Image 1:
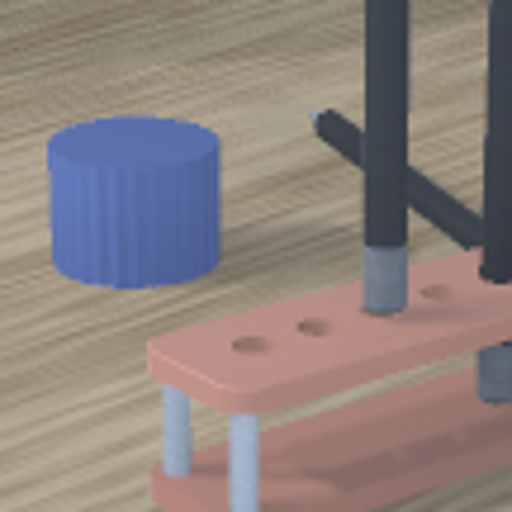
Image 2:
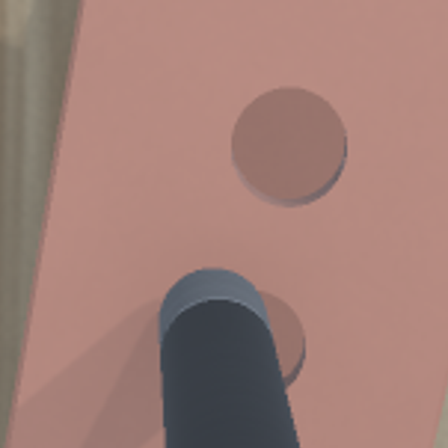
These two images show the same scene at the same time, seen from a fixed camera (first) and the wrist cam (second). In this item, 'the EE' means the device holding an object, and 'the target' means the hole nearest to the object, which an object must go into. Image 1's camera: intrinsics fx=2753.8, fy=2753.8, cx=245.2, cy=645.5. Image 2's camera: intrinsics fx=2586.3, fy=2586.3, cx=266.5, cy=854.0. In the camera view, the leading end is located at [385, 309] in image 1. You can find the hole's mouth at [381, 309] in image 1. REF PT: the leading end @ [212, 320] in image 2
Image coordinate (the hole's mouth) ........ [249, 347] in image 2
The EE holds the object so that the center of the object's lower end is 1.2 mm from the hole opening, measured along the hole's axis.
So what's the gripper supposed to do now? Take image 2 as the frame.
Swing the object's back end 3° left and 2° up in the image, pivoting on its leading end. Shift the object 3 mm right and 2 mm down in the image. Then guide it straight in.
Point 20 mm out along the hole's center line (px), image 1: [383, 205]
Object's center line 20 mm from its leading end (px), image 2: [221, 381]
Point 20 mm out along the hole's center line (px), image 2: [248, 400]
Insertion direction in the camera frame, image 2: [0.00, -0.36, 0.93]
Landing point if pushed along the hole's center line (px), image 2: [212, 317]
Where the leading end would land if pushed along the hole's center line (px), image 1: [385, 316]
